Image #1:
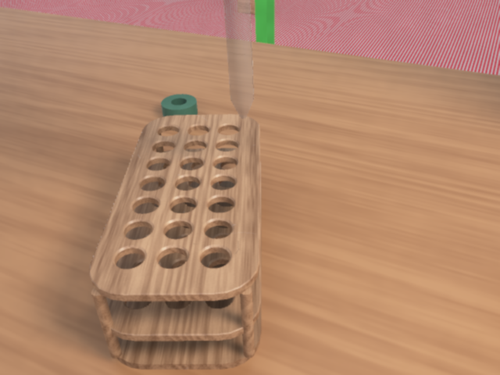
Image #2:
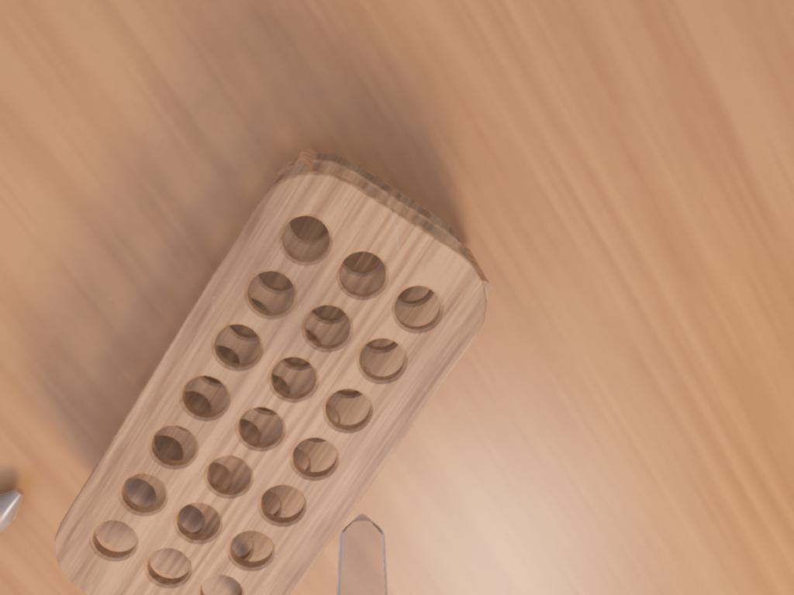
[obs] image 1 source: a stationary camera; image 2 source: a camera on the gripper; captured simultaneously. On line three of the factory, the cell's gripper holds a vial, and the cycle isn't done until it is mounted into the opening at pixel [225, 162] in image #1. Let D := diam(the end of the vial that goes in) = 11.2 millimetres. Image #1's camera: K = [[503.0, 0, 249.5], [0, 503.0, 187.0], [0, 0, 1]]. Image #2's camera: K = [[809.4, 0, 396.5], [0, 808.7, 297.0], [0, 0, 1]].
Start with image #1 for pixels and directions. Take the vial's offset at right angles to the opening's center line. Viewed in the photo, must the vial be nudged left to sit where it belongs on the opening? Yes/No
Yes
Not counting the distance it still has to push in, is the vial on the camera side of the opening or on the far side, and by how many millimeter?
On the camera side, 11.5 mm.
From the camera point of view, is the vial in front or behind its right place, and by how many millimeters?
In front, 11.5 mm
